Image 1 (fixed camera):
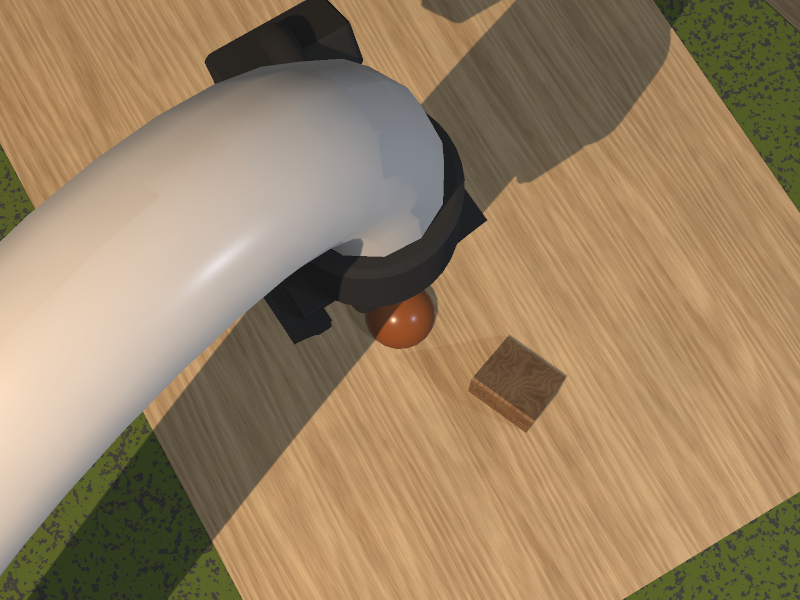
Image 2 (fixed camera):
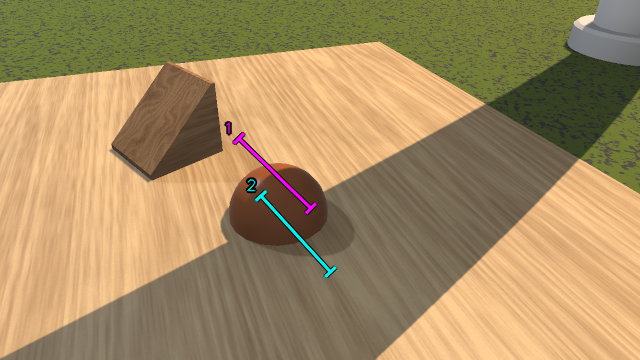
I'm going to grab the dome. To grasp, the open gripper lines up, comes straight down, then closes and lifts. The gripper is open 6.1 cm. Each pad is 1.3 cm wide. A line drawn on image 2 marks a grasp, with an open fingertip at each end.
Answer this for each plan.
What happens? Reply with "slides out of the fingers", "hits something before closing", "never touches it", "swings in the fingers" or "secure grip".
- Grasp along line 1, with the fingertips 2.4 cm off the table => never touches it
